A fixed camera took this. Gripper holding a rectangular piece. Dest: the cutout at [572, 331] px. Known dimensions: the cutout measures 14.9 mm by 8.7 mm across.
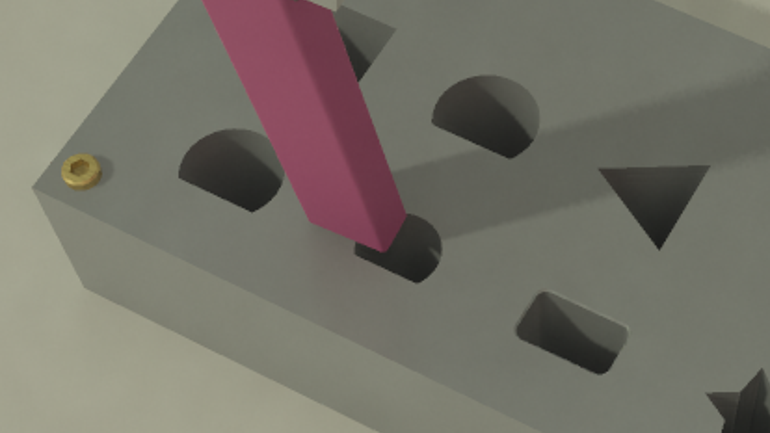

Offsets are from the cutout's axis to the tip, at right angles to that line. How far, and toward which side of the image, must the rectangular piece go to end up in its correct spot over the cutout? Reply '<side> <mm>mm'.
right 29mm

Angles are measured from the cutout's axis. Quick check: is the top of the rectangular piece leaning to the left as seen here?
Yes.

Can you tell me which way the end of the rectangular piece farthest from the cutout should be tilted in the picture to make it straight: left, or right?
Right

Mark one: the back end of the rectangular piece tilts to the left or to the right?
left

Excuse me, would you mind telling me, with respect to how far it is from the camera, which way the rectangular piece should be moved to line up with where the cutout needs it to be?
Nearer the camera

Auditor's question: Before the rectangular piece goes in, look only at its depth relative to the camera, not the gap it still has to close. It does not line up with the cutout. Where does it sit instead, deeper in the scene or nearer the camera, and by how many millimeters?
Deeper in the scene, 22 mm

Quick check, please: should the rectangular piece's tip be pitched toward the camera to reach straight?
Yes
